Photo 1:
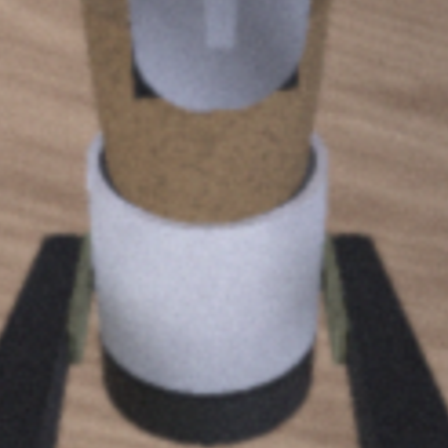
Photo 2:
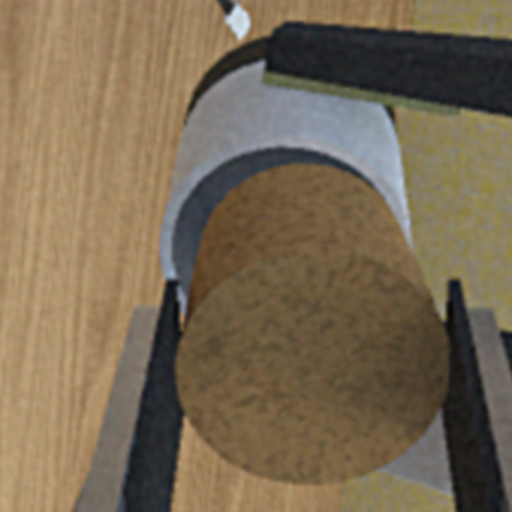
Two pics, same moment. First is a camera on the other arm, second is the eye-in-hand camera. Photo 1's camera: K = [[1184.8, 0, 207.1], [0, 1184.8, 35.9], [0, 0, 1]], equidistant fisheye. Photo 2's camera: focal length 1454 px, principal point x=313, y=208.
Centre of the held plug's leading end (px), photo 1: x=207, y=160
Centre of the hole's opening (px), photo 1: x=207, y=156
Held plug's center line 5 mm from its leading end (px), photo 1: x=207, y=130
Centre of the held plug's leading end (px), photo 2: x=302, y=257
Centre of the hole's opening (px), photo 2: x=285, y=252
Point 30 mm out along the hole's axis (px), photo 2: x=281, y=374
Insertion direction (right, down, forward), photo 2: [0.00, -0.42, 0.91]
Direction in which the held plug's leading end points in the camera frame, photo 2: [-0.05, -0.43, 0.90]
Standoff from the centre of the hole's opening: 0.9 mm
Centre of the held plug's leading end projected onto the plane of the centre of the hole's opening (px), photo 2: x=302, y=254
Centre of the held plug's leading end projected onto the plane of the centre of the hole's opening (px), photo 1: x=207, y=165
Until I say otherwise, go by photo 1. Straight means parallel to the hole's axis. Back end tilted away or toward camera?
toward
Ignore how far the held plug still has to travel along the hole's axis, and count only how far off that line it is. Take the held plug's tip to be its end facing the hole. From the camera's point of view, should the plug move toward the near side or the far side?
Toward the far side.
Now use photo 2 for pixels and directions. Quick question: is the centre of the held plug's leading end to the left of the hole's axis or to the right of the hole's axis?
Right
